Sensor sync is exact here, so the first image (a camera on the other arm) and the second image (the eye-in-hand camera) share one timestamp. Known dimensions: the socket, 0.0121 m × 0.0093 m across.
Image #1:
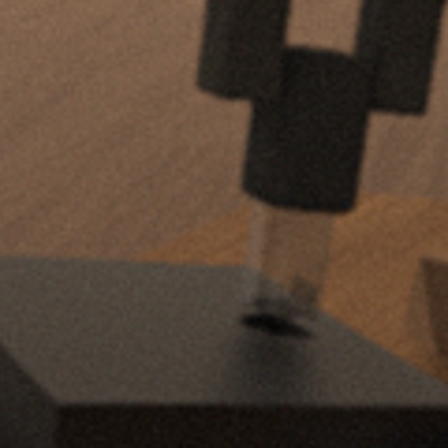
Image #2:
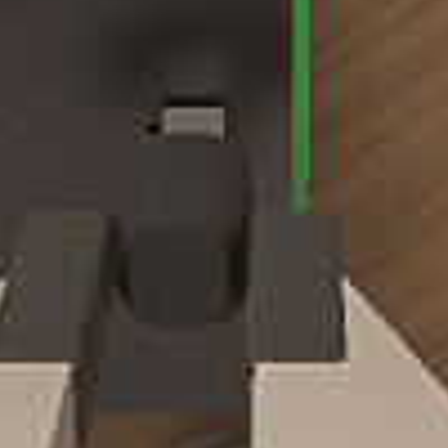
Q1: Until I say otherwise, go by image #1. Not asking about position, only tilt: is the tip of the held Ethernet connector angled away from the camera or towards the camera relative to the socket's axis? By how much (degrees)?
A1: 0°

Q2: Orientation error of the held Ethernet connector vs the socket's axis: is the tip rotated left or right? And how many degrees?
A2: 0°

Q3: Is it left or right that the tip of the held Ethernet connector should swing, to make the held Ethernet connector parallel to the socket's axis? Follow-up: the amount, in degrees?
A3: 0°
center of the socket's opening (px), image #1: x=278, y=325
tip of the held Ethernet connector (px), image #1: x=281, y=307
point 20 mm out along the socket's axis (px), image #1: x=299, y=184
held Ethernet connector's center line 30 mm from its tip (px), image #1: x=312, y=91
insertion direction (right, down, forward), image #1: [-0.13, 0.93, 0.34]
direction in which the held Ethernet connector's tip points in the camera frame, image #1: [-0.13, 0.93, 0.33]
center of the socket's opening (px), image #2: x=195, y=145
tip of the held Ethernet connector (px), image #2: x=195, y=153
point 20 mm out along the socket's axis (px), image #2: x=187, y=209
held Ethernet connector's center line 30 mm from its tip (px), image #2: x=181, y=255
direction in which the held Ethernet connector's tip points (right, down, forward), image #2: [0.00, -0.42, 0.91]
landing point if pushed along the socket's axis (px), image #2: x=196, y=145
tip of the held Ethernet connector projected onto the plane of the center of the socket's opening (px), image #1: x=278, y=325

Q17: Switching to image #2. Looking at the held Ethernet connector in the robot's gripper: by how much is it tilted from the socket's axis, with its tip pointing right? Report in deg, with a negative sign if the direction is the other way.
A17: 0
